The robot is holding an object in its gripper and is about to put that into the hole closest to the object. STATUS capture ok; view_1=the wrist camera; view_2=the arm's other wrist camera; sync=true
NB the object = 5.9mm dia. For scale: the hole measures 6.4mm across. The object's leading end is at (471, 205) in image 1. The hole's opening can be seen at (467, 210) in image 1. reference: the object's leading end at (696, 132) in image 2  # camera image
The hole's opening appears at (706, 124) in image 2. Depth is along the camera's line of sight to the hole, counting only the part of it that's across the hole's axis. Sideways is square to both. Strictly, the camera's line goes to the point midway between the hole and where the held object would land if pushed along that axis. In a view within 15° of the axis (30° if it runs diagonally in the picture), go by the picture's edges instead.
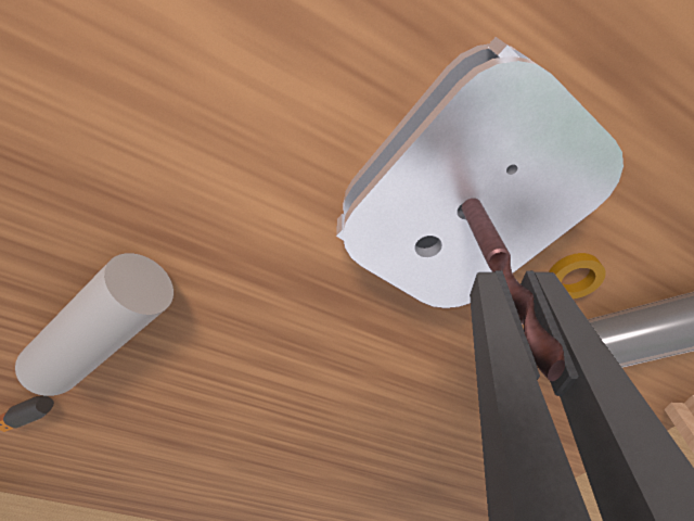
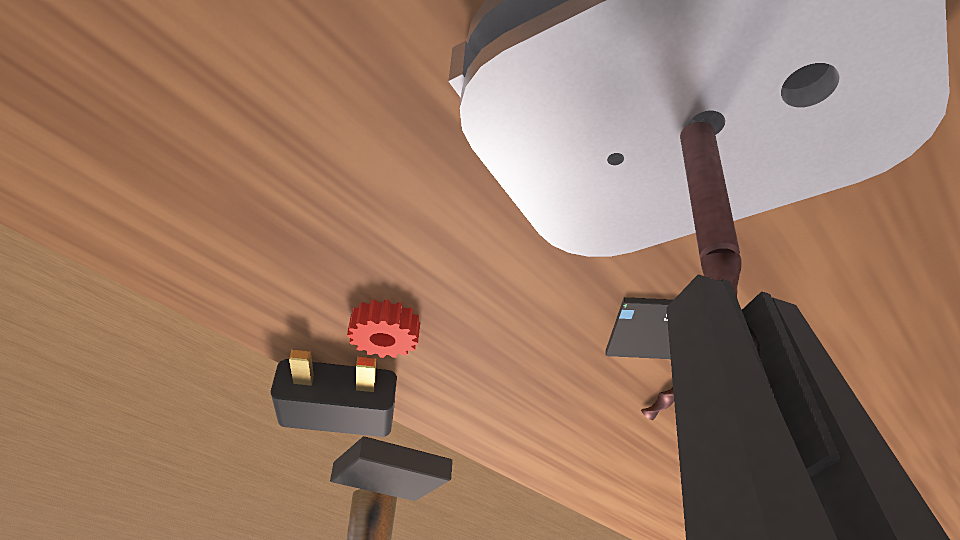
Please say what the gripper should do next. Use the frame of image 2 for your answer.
Swing the object's tail end 2° to the right, pivoting on its leading end. Shift the object 1.9 mm to the right and 0.7 mm toward the viewer. Then push it straight in.
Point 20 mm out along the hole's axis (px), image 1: (484, 249)
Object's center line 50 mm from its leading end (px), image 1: (530, 321)
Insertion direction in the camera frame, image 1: [0.00, -0.62, 0.78]
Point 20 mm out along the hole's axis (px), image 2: (727, 206)
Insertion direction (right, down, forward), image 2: [0.05, -0.79, 0.61]
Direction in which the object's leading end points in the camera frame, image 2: [0.07, -0.82, 0.57]
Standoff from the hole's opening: 0.3 mm
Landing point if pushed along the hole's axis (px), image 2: (696, 131)
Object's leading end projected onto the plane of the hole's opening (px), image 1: (470, 205)

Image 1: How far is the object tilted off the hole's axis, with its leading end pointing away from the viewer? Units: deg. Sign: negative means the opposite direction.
2

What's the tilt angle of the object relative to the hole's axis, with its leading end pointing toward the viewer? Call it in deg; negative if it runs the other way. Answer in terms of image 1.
-2
